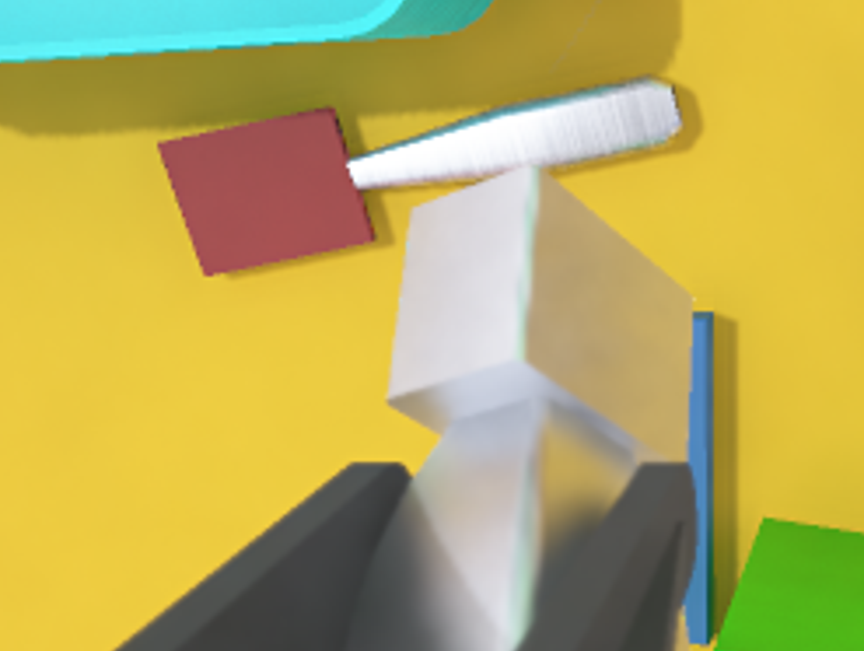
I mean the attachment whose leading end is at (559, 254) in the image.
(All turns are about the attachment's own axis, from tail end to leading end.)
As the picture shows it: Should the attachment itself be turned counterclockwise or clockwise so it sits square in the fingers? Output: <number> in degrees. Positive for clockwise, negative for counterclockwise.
25
